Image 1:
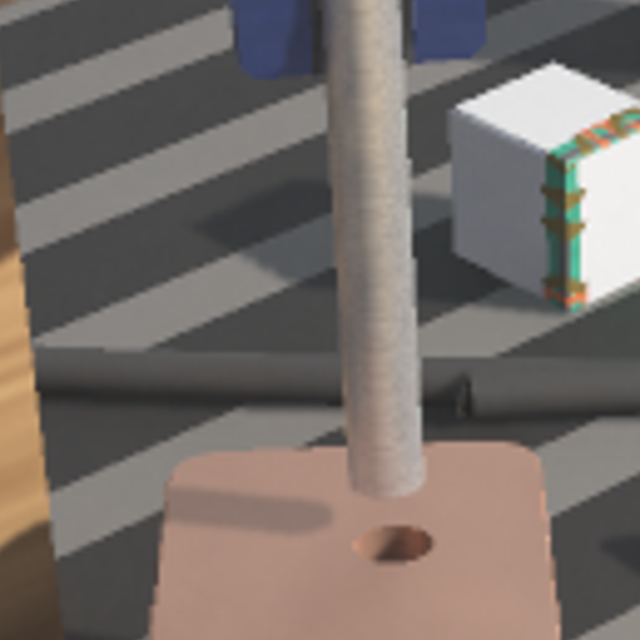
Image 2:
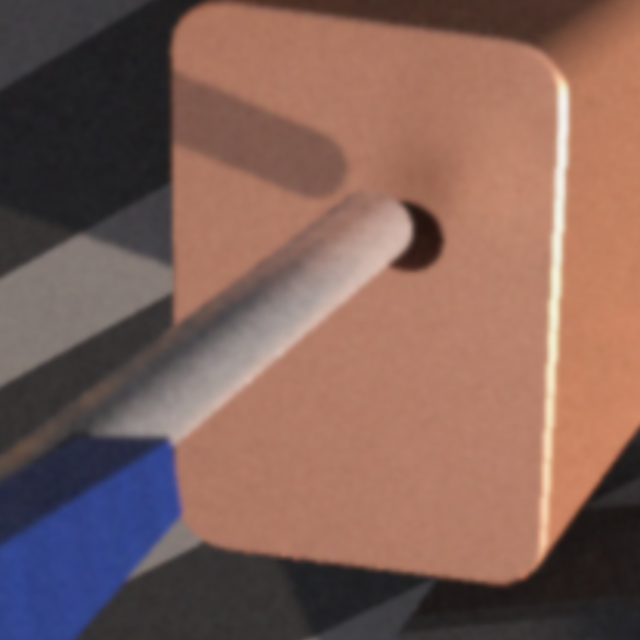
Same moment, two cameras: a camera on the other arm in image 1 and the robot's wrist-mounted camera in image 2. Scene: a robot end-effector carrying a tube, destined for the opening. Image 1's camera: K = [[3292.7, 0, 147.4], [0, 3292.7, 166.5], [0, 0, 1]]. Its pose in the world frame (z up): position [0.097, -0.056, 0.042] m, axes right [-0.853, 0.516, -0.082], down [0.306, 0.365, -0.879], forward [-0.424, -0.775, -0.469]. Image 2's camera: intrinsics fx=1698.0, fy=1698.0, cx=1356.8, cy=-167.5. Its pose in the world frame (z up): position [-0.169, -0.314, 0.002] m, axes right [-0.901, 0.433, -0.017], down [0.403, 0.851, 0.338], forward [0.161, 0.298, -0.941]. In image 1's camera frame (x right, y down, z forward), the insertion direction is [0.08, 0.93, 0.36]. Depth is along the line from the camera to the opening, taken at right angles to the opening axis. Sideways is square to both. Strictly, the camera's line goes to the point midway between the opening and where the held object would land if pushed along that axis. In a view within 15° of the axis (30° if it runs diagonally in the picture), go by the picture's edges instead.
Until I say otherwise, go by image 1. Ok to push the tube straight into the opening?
No. Move the tube 3.6 mm towards the camera. Then guide it straight in.
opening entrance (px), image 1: (394, 544)
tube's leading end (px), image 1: (386, 481)
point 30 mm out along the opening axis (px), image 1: (378, 252)
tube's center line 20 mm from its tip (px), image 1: (375, 288)
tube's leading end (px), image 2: (372, 225)
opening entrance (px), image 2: (405, 236)
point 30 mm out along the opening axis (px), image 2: (199, 409)
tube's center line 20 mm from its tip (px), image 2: (234, 335)
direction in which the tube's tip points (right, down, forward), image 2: [0.00, -0.23, 0.97]
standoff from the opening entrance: 4.9 mm
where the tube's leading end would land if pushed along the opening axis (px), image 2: (401, 202)
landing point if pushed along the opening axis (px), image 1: (388, 526)
